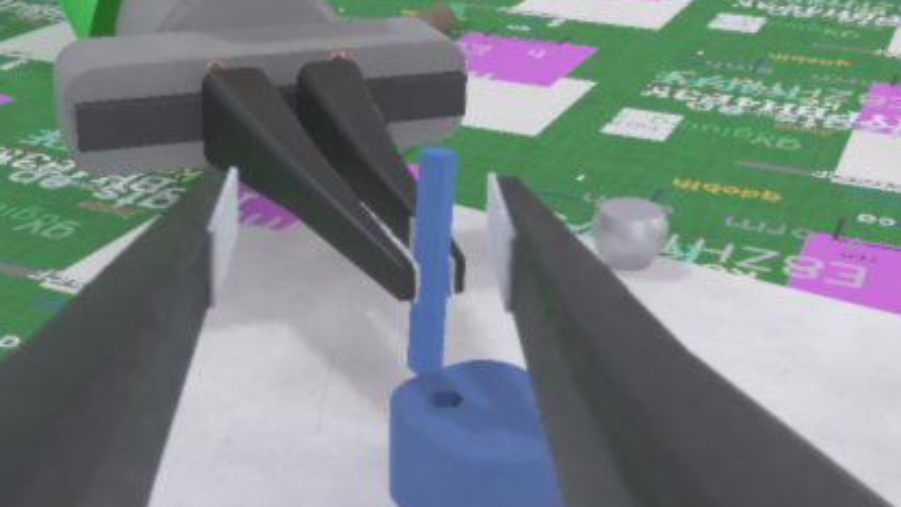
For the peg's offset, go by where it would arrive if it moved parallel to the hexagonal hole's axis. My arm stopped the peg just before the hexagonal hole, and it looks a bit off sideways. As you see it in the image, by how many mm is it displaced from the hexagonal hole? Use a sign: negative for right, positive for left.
+4.5 mm

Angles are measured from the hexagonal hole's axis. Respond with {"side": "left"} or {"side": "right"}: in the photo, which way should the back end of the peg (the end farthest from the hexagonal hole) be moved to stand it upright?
{"side": "left"}

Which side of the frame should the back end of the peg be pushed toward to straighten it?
Left

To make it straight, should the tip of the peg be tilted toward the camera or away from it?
The tip should be tilted 8° away from the camera.

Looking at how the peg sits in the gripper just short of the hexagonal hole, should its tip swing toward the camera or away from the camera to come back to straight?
Its tip should swing 8° away from the camera.

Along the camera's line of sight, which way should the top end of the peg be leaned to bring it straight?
Toward the camera
